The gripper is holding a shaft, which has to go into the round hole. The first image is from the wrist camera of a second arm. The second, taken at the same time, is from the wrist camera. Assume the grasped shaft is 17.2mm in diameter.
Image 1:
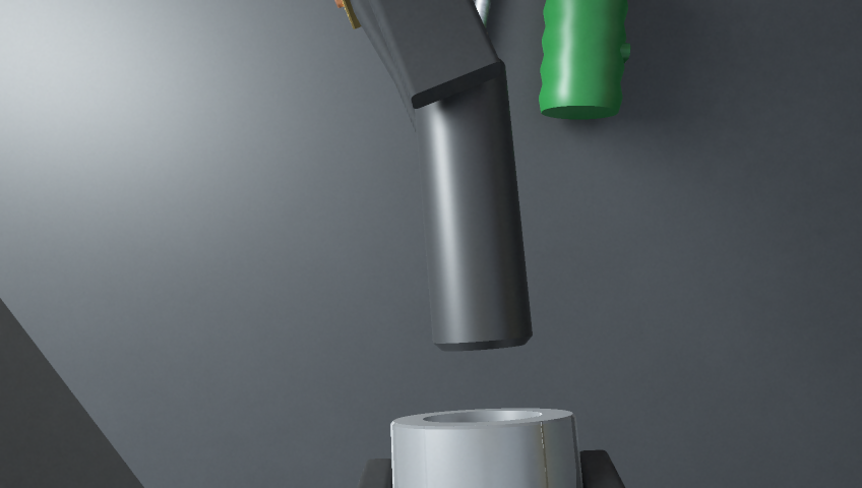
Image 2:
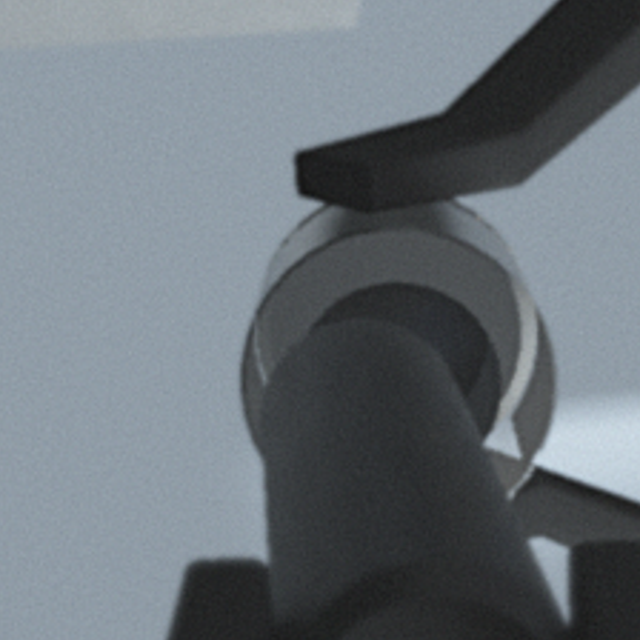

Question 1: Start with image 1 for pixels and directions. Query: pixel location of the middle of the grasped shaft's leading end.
[483, 347]

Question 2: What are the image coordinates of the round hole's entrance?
[481, 416]

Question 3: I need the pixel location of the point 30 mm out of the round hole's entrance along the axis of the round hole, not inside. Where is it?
[470, 236]

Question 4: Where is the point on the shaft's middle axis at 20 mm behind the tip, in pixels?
[472, 232]

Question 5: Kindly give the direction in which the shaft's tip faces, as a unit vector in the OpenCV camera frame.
[0.08, 0.99, -0.13]

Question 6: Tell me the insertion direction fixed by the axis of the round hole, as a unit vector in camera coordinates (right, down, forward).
[0.05, 0.98, -0.22]

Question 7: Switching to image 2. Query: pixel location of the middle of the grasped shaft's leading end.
[359, 413]

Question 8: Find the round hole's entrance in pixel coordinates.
[397, 384]

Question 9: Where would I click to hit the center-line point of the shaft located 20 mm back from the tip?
[382, 503]

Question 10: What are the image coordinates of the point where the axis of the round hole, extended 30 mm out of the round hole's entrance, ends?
[404, 505]

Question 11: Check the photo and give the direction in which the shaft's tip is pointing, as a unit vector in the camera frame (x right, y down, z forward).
[-0.03, -0.04, 1.00]

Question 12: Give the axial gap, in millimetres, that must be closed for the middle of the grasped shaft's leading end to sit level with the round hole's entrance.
11.1 mm

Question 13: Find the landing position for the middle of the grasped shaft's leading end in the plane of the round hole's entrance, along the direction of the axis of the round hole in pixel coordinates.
[360, 375]

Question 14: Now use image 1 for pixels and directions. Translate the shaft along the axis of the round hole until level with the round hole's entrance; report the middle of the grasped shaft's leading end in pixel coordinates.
[487, 413]

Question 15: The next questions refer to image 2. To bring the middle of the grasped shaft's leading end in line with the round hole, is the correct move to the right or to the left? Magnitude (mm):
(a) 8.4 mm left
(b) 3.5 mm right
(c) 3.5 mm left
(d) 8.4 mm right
b

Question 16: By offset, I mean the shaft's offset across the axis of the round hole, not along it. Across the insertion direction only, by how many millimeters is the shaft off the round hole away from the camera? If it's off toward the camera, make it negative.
-0.8 mm

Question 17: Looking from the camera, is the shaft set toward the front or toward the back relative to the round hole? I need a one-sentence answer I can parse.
It is set toward the front.

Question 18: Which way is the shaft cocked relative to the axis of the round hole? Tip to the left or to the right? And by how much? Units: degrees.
5° left

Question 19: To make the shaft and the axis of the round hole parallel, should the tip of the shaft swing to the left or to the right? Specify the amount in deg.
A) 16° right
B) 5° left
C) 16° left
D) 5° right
D

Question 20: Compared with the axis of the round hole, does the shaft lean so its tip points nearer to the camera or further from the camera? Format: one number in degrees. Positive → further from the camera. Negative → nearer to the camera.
-1
